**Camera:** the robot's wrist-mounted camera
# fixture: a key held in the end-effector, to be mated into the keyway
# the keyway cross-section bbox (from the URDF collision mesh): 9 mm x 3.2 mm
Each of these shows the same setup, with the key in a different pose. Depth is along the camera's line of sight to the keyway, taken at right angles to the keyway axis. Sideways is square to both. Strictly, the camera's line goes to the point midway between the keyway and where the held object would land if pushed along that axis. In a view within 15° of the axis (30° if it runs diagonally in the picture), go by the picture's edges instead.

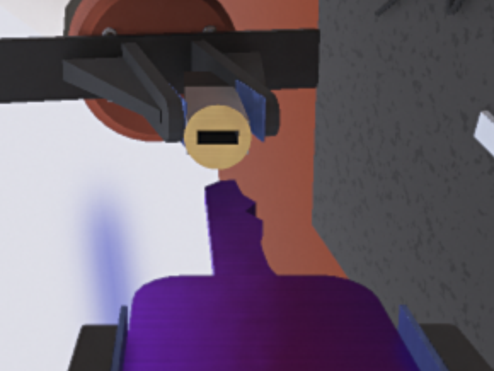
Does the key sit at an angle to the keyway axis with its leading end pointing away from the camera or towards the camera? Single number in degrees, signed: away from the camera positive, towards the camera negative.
0.0
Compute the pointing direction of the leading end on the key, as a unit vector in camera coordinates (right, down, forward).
[0.01, -0.22, 0.98]
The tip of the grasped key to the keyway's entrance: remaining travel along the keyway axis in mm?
29.2 mm

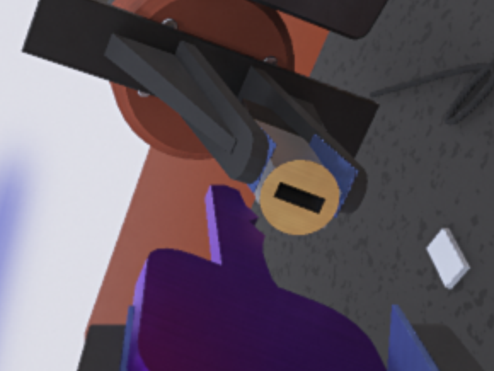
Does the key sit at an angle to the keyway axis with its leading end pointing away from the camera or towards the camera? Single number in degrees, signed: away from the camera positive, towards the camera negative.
+1.2
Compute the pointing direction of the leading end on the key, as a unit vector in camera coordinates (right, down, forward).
[0.01, -0.19, 0.98]
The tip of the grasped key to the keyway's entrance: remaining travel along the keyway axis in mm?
6.6 mm

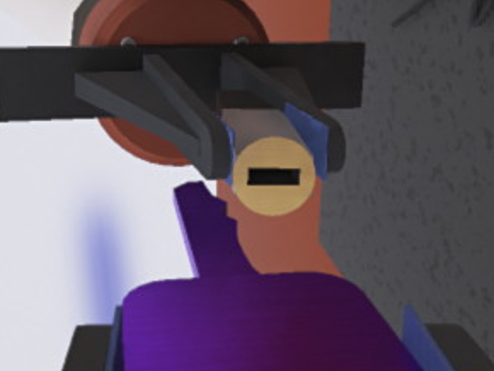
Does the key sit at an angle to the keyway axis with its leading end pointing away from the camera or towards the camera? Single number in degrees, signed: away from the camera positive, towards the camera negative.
-2.1
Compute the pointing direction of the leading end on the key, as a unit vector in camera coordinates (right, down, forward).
[-0.11, -0.21, 0.97]
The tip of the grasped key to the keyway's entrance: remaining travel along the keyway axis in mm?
2.9 mm

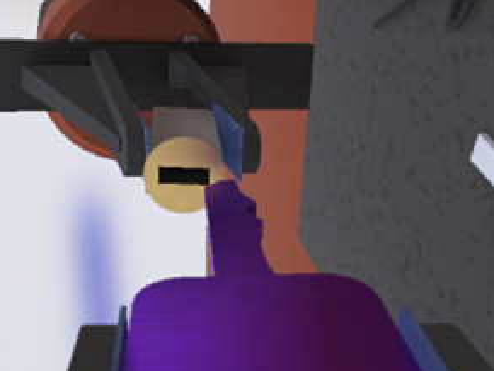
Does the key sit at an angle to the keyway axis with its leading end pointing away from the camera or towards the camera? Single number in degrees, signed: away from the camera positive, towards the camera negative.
0.0
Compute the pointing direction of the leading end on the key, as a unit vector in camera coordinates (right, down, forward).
[0.01, -0.22, 0.98]
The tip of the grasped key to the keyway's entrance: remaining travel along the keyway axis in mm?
5.0 mm

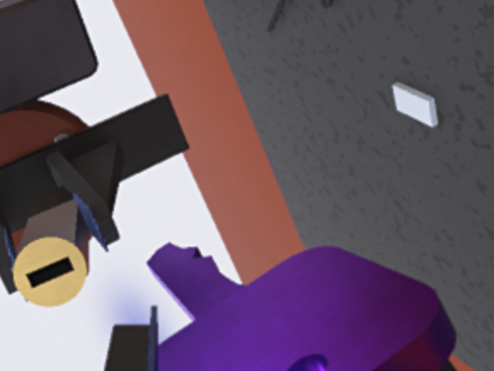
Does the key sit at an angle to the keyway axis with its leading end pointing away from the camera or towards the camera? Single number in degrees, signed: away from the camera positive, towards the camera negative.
+6.8
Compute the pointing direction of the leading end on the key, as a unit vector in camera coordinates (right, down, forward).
[-0.24, 0.03, 0.97]
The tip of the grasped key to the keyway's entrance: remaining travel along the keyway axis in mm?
20.6 mm

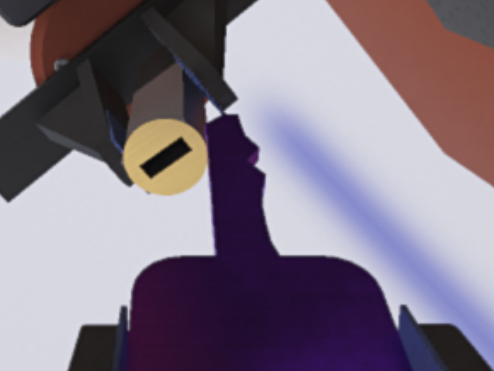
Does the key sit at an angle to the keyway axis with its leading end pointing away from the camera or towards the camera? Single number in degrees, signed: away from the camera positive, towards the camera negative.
-8.1
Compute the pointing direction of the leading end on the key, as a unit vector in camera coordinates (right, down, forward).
[0.01, -0.47, 0.88]
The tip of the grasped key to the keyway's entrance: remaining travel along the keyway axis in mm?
1.8 mm

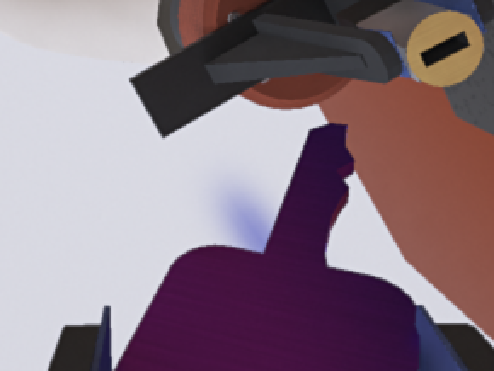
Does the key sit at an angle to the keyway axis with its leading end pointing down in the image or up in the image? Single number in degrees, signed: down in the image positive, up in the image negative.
-13.4
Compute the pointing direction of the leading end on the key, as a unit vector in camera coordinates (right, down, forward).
[0.35, -0.44, 0.83]
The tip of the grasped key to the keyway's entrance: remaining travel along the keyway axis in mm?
22.1 mm

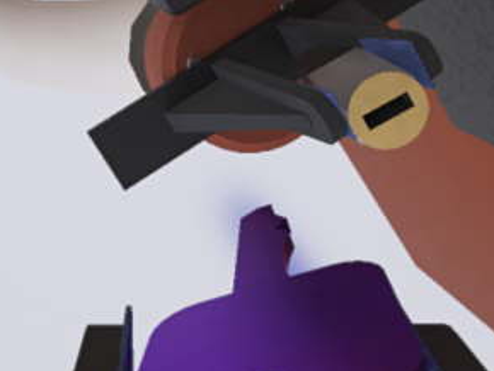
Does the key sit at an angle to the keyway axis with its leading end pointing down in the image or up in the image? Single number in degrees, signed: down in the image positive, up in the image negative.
+5.6
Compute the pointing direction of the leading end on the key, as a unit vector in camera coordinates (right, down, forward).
[0.13, -0.12, 0.98]
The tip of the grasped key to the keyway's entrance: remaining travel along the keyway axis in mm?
9.5 mm
